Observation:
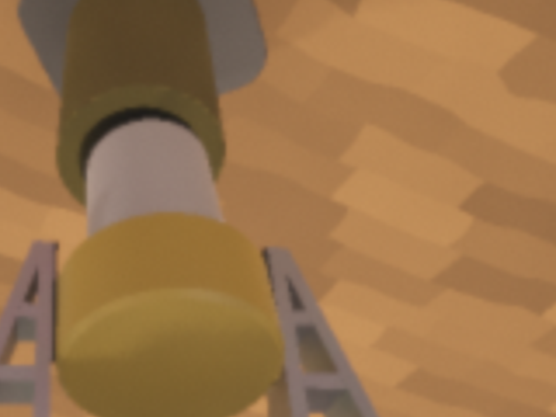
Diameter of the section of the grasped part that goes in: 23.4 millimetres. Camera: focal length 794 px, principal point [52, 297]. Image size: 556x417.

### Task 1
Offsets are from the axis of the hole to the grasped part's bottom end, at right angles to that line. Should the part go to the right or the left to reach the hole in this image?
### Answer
The left
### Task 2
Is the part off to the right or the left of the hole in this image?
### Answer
The right
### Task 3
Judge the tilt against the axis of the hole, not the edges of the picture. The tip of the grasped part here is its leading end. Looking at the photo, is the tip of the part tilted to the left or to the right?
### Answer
To the left.
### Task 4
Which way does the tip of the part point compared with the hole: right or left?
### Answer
Left
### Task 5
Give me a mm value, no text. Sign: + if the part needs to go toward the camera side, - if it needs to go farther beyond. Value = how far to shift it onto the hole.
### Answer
-4.6
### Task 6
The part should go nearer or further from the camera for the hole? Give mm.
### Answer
Further, 4.6 mm.
